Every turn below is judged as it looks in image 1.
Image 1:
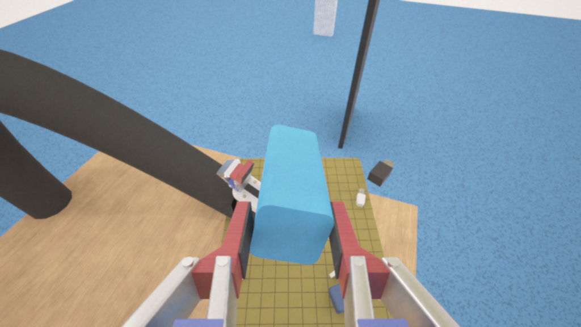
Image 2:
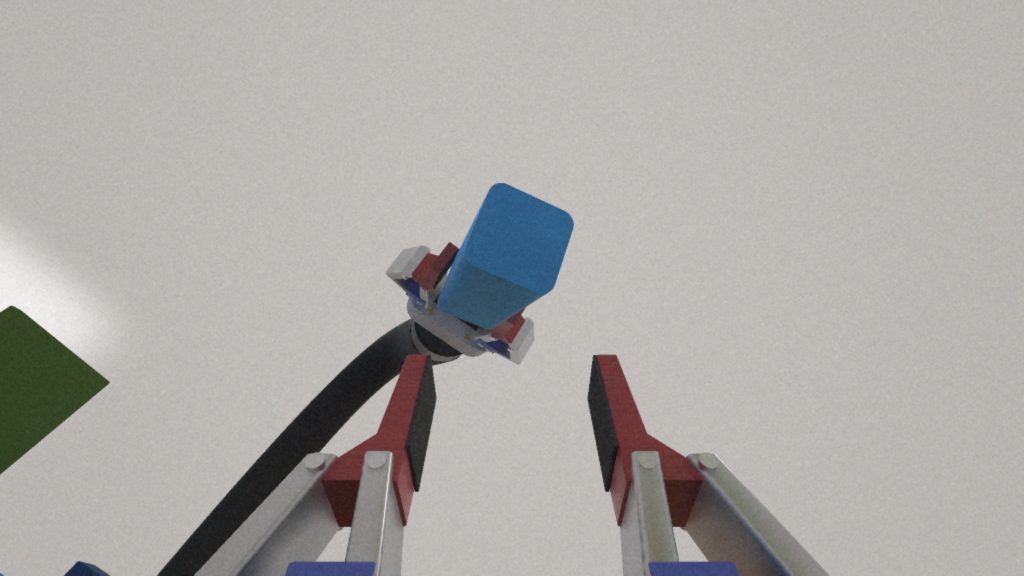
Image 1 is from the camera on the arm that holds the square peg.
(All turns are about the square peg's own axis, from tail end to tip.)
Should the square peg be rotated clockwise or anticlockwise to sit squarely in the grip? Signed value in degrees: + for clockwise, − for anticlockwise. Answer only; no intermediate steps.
-13
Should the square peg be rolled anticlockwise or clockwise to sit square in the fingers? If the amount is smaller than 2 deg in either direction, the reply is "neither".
anticlockwise
